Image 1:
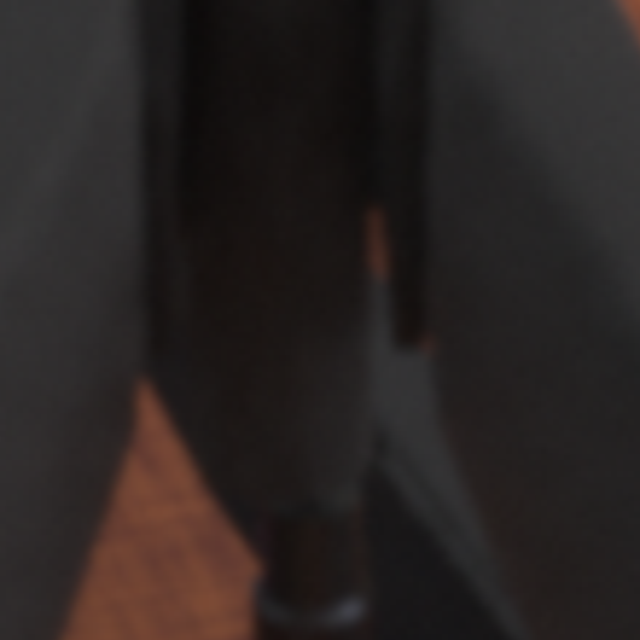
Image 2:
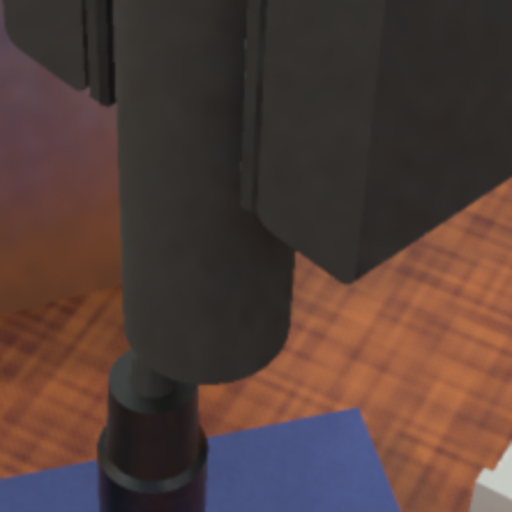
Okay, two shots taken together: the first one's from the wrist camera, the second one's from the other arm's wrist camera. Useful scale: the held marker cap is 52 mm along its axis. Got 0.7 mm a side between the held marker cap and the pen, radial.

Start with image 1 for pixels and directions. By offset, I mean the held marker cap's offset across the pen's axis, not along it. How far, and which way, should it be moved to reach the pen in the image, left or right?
1.9 mm right

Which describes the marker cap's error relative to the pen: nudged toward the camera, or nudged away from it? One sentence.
It's nudged toward the camera.
